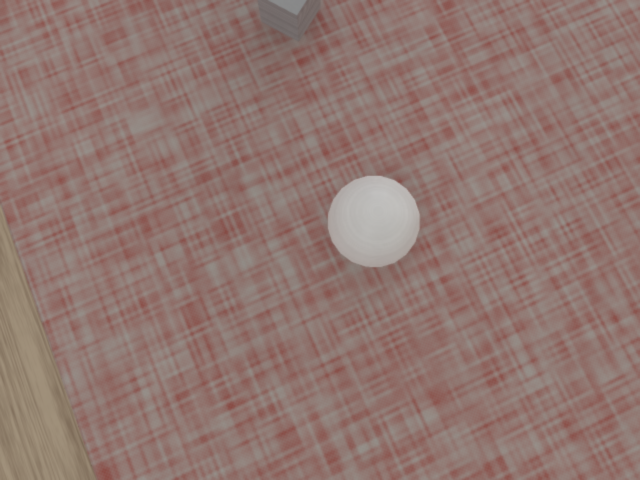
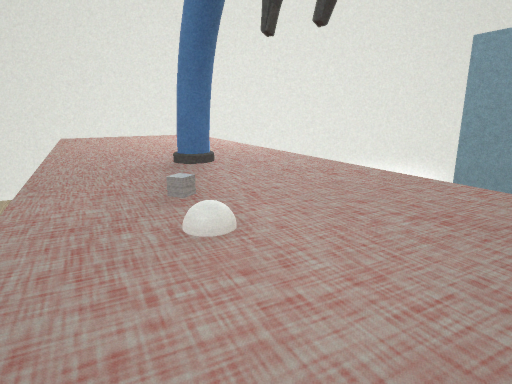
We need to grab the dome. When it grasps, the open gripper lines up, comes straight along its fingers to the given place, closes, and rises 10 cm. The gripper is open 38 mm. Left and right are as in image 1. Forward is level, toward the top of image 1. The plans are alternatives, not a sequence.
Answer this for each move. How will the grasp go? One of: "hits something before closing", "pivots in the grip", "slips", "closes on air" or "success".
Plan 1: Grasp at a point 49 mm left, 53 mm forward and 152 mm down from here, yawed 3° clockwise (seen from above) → hits something before closing
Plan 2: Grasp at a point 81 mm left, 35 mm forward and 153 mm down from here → hits something before closing
